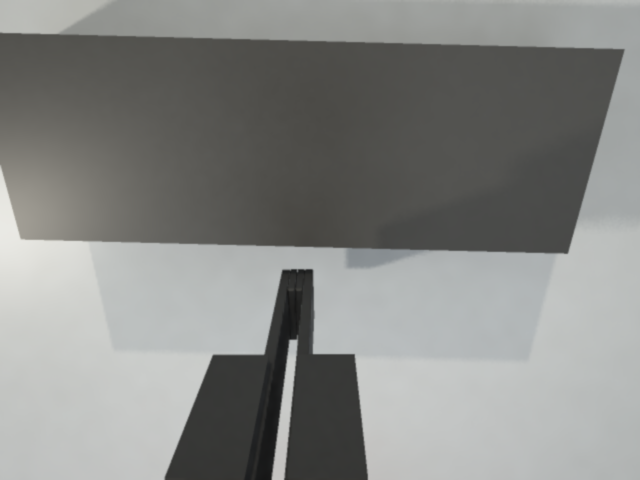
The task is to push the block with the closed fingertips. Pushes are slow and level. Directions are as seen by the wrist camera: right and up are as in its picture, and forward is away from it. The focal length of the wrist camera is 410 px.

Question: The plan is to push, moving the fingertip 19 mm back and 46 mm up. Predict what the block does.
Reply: It slides along with almost no turn.

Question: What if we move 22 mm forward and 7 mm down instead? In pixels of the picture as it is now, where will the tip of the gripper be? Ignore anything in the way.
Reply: [301, 301]

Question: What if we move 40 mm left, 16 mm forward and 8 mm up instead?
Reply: [203, 267]
